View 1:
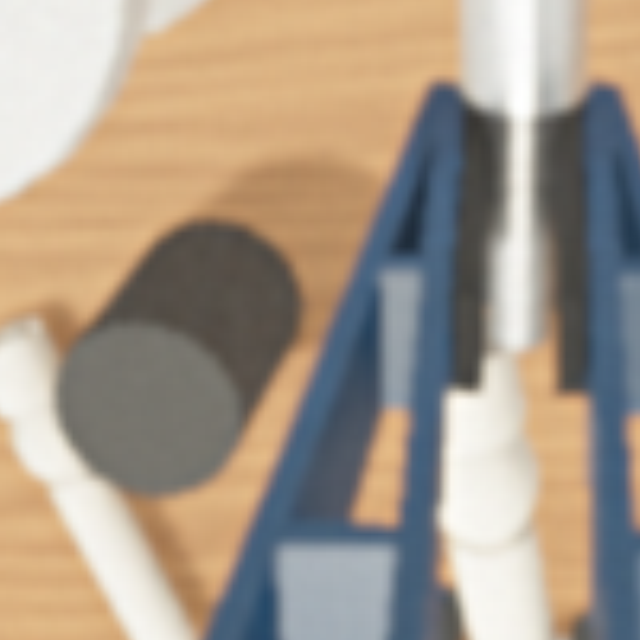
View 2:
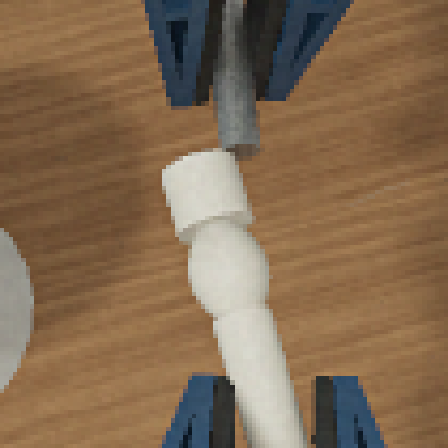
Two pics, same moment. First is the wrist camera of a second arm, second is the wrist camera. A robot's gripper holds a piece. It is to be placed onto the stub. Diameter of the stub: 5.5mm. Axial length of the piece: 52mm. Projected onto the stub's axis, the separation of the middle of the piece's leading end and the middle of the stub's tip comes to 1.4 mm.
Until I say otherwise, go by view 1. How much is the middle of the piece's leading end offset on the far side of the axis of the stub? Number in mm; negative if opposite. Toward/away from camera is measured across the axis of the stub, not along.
1

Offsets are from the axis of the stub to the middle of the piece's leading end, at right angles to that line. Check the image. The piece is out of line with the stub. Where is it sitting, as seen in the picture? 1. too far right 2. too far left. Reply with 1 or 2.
2

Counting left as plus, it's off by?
6 mm

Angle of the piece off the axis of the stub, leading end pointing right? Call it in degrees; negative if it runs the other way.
-9

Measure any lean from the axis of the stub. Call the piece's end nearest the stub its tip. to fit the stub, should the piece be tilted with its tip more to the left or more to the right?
right

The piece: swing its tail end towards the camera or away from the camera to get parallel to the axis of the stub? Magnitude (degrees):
1° away
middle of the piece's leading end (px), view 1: (452, 337)
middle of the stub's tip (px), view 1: (519, 330)
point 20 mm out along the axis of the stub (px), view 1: (516, 508)
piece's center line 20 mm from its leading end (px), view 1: (488, 513)
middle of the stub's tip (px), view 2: (241, 151)
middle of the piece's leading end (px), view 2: (197, 166)
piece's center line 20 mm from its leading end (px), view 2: (238, 305)
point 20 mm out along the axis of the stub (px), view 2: (257, 294)
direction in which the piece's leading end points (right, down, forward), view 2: [-0.27, -0.94, 0.20]
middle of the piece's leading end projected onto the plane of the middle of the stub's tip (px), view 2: (196, 156)
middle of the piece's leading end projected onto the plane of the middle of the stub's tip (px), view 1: (452, 324)

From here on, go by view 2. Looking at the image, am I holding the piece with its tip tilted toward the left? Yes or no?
Yes

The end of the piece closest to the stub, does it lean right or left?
It leans left.

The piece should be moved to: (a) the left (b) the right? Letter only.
b

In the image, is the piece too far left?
Yes

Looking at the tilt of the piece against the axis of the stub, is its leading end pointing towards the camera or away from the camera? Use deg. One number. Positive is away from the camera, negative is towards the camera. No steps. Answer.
0
